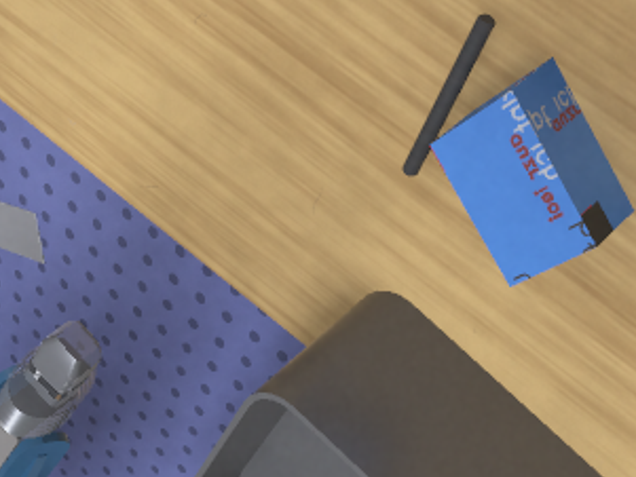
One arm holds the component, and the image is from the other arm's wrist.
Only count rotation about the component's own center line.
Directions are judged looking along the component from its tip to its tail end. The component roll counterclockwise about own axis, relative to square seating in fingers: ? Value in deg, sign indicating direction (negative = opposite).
26
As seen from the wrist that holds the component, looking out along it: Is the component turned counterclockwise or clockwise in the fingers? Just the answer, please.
Clockwise
